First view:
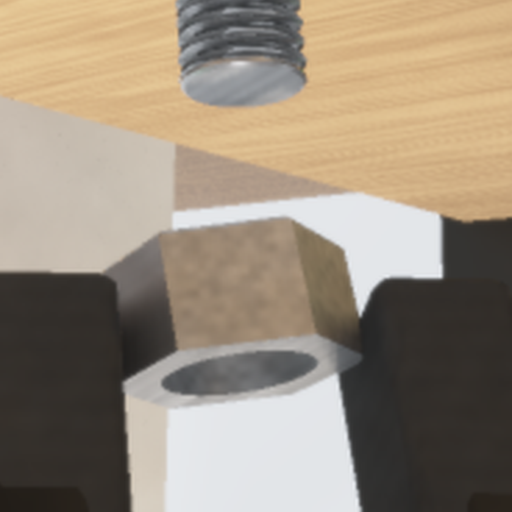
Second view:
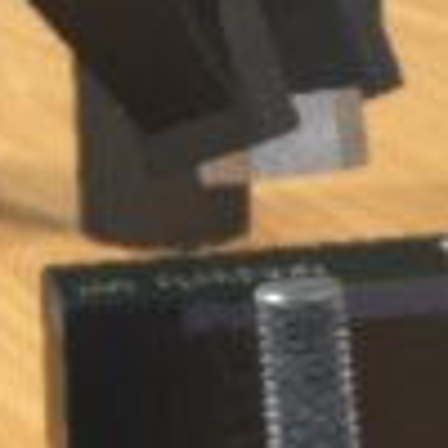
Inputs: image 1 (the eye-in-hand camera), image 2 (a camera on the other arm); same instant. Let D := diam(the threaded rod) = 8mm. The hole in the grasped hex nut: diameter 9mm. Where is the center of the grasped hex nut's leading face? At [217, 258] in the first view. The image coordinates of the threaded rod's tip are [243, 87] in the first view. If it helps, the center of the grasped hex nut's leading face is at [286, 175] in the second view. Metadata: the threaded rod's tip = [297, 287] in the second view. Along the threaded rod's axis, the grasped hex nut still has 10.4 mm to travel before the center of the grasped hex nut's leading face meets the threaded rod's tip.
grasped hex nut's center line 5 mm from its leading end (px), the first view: [233, 342]
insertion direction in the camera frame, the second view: [0.11, 0.99, 0.09]
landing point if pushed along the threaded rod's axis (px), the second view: [298, 293]
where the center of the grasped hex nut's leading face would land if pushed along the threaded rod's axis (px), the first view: [207, 92]

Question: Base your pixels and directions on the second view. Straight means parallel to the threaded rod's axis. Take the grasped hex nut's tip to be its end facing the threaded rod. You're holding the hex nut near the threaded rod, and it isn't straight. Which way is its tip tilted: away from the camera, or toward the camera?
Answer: toward

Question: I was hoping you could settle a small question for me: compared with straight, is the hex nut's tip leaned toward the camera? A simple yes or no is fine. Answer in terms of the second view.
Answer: Yes

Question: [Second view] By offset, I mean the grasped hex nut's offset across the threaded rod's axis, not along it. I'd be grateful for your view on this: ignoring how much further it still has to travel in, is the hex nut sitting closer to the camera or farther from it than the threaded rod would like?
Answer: closer
